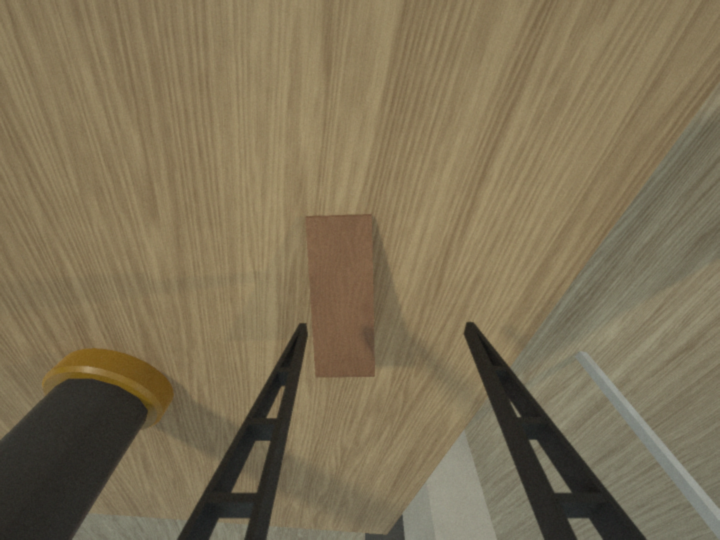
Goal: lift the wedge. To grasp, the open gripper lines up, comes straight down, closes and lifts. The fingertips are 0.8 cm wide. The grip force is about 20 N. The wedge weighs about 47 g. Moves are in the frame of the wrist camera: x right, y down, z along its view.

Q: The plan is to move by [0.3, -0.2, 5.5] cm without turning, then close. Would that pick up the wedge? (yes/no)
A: no

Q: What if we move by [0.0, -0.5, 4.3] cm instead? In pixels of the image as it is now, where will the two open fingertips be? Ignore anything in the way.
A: [320, 305] and [438, 304]

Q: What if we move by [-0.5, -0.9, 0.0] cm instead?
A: [297, 308] and [454, 307]
